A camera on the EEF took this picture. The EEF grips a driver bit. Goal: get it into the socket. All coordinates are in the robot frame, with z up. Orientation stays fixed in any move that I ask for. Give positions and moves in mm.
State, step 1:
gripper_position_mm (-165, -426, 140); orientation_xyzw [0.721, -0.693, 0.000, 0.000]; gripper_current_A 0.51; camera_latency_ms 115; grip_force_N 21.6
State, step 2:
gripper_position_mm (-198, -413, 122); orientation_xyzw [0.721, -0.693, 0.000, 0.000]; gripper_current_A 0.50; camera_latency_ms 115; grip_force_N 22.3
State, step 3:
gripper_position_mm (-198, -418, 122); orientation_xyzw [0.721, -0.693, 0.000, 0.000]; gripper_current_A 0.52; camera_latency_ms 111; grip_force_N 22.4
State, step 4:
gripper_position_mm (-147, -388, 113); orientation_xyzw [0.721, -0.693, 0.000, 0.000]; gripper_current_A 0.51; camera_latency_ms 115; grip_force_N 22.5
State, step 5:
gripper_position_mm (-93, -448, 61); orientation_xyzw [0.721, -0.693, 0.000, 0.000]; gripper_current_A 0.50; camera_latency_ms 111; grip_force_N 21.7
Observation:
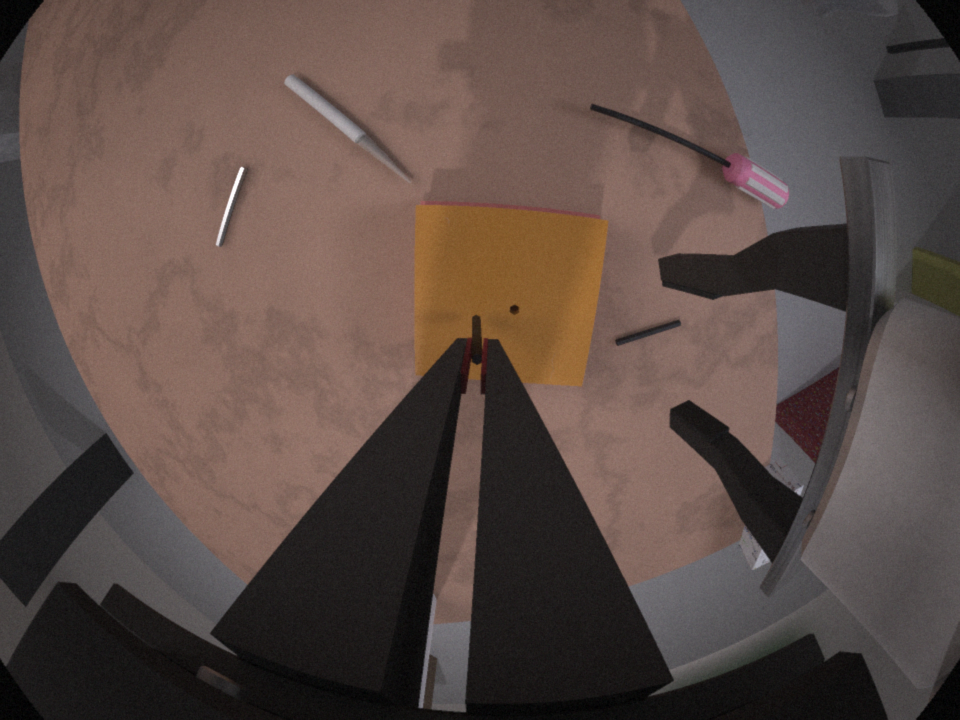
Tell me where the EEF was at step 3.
(-198, -418, 122)
